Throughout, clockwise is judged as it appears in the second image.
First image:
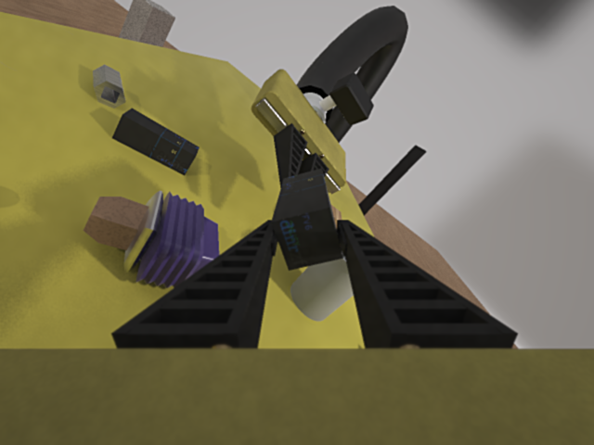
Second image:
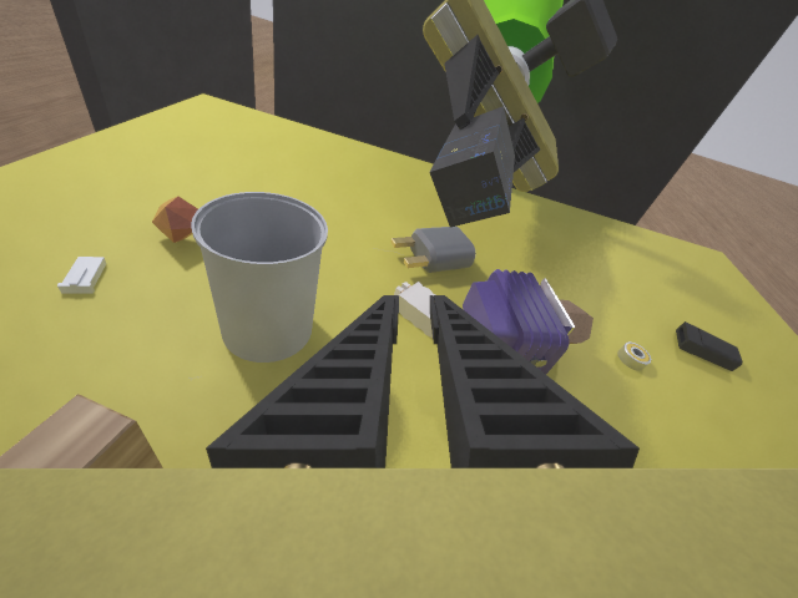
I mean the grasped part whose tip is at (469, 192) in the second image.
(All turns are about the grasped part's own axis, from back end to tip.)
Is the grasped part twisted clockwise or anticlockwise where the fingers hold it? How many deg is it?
Clockwise, 16 degrees
